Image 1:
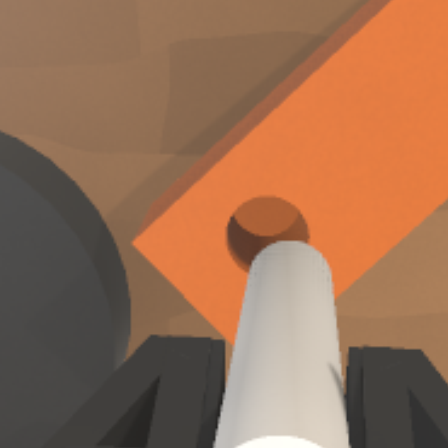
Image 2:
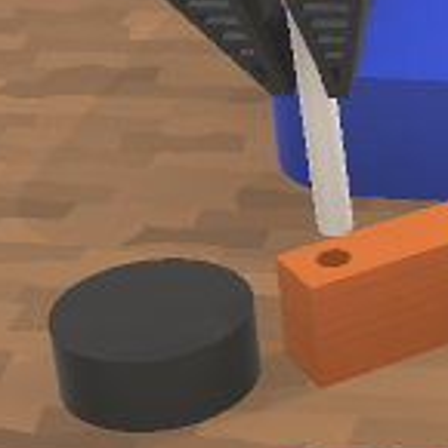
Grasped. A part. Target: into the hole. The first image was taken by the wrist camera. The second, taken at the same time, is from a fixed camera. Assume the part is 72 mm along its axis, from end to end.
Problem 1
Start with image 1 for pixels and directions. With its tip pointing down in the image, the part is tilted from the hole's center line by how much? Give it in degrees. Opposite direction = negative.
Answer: 0

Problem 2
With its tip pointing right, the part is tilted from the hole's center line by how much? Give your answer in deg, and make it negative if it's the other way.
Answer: 2

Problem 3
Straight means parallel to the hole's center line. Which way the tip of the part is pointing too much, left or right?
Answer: It points too much to the right.
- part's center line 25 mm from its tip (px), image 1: (287, 331)
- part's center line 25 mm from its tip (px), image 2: (325, 152)
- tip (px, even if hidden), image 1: (290, 280)
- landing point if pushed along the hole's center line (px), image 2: (339, 264)
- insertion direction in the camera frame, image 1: [-0.11, -0.34, 0.93]
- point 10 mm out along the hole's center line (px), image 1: (268, 251)
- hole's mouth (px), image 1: (267, 237)

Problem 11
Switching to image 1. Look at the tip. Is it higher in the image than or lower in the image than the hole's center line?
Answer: lower
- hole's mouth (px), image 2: (333, 258)
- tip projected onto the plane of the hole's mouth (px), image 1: (287, 261)
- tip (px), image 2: (336, 228)

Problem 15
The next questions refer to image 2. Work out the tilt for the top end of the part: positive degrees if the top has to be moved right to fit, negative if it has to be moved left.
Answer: +2°

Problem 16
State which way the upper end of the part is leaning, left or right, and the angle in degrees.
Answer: Left, 2 degrees
